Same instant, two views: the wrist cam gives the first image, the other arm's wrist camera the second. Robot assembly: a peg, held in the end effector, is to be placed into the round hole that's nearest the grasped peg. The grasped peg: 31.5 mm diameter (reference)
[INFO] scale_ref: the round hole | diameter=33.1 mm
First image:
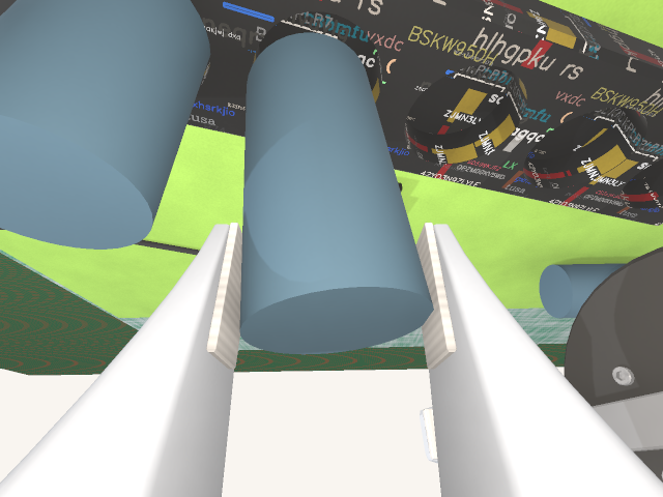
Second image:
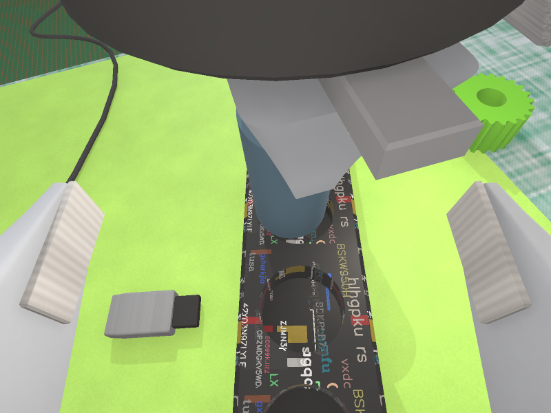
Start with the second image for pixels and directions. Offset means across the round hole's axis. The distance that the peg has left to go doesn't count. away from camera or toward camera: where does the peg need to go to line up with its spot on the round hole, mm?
toward camera, 1.6 mm
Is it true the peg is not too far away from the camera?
No
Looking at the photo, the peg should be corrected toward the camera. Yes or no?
Yes
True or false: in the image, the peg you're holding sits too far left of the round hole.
True
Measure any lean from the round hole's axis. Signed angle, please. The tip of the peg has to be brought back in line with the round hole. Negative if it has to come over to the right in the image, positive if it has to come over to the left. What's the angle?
-2°
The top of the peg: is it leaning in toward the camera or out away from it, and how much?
In toward the camera, 6 degrees
